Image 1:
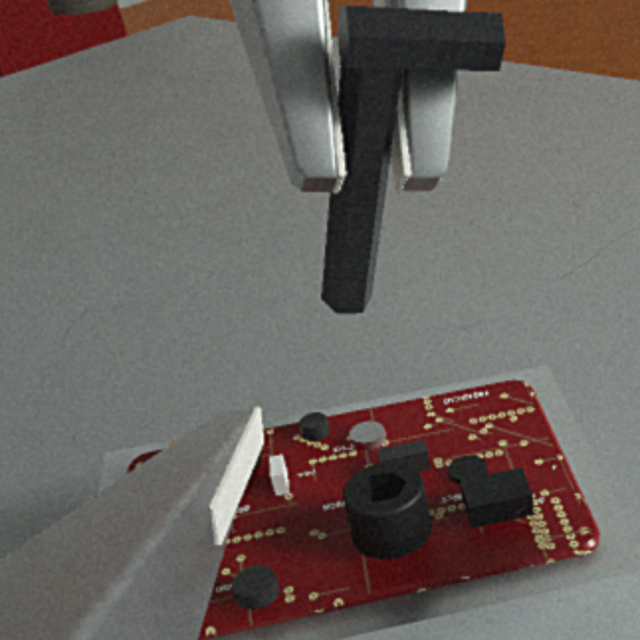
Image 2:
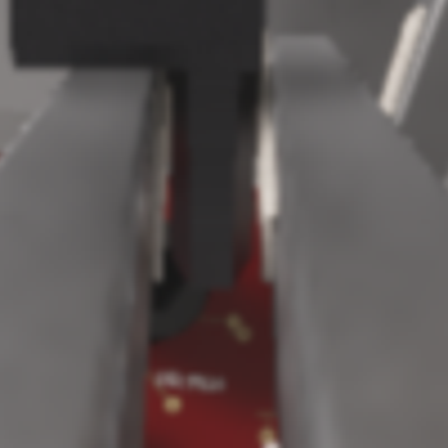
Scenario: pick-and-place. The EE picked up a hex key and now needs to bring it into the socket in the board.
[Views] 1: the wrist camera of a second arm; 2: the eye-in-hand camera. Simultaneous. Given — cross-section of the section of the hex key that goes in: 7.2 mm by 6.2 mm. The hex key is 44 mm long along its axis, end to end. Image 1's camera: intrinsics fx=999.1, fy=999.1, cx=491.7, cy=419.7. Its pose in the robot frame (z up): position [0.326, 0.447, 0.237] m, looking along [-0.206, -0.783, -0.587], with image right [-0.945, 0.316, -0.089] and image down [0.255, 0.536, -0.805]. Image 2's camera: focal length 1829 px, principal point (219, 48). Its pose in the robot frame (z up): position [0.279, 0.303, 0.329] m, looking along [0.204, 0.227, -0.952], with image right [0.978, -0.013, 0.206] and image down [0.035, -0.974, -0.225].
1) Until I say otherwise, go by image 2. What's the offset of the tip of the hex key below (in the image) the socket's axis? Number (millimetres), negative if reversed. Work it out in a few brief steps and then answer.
Tip at (212, 258), socket at (151, 278)
Gap along the axis ≈ 32.8 mm
Pushed straight in, it lands at (149, 294)
Its miss has a component of 15.7 px down in the image
Scale that way ≈ 9.43 px/mm
Offset = 15.7 / 9.43 = 1.7 mm
=> +1.7
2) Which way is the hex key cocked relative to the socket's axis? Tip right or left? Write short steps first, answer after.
Tip at (212, 258)
30 mm back along its center line: (213, 91)
If it were straight, that would be at (294, 211)
The difference has a component of 74.6 px left
At about 13.13 px/mm, that's 74.6 / 13.13 = 5.7 mm
Its back end leans asin(5.7 / 30) = 11° that way, so its tip points right
=> Right
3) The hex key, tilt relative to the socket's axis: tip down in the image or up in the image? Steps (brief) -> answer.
Tip at (212, 258)
30 mm back along its center line: (213, 91)
If it were straight, that would be at (294, 211)
The difference has a component of 121.9 px up in the image
At about 13.28 px/mm, that's 121.9 / 13.28 = 9.2 mm
Its back end leans asin(9.2 / 30) = 18° that way, so its tip points down in the image
=> Down
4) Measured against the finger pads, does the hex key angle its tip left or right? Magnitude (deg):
0 degrees
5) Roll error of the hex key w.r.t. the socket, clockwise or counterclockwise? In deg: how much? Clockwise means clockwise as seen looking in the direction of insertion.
Counterclockwise, 3 degrees
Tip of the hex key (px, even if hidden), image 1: (346, 300)
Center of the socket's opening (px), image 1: (383, 486)
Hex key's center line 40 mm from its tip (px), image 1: (375, 38)
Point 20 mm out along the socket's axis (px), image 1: (362, 382)
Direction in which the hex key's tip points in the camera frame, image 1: [-0.19, 0.63, 0.75]
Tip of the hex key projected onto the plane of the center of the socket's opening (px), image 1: (382, 480)
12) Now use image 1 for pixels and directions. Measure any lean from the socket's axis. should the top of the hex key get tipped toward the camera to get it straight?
no
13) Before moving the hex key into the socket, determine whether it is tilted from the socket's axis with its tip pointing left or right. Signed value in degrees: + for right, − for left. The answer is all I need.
-13
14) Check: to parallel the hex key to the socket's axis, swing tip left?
No
